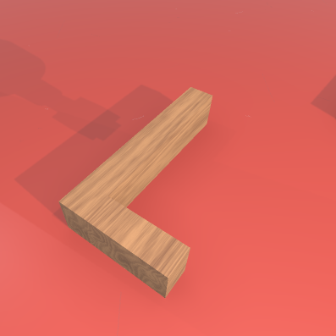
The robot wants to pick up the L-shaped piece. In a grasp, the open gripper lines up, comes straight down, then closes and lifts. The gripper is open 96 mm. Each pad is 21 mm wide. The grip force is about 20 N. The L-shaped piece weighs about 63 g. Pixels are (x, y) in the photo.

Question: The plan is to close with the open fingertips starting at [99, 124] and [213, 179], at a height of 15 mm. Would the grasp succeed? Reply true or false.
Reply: true
